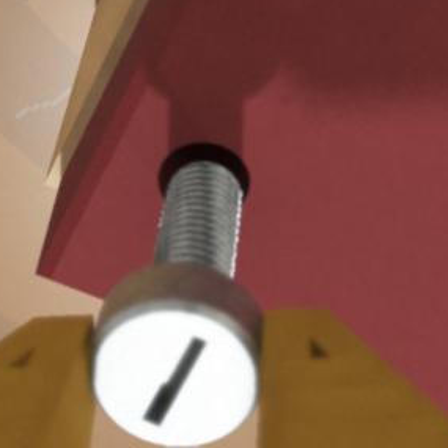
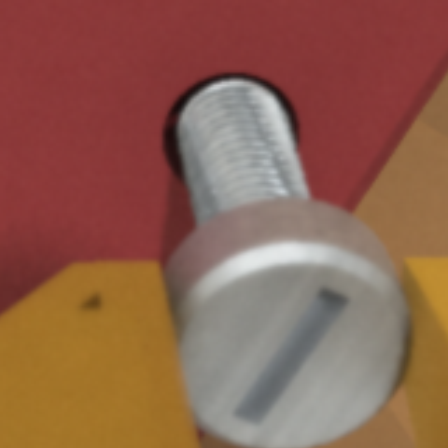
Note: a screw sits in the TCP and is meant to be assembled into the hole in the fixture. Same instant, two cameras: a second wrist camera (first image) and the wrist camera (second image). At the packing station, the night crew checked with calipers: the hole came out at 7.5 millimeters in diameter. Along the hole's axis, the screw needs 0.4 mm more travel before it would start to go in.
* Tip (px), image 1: (204, 192)
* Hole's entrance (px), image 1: (203, 181)
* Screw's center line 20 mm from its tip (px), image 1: (179, 352)
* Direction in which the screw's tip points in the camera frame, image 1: [0.06, -0.36, 0.93]
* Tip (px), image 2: (231, 126)
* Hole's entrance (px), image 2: (230, 137)
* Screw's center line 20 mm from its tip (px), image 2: (281, 325)
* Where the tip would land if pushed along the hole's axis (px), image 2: (231, 123)
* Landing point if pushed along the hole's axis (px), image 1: (204, 189)
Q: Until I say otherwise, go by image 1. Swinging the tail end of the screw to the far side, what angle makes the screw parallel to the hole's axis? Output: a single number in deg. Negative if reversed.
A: 4
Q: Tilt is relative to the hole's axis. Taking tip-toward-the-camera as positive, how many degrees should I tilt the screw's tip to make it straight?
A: 4 degrees
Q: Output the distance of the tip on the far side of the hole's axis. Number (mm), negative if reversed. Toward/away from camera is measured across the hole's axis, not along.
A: 1
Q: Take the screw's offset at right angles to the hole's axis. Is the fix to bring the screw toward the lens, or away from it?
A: Toward the lens, 1 mm.
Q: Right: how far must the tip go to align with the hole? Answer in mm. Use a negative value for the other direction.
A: 0
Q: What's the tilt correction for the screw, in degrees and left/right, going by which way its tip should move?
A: 2° left
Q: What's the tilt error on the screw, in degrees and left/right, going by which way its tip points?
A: 2° right
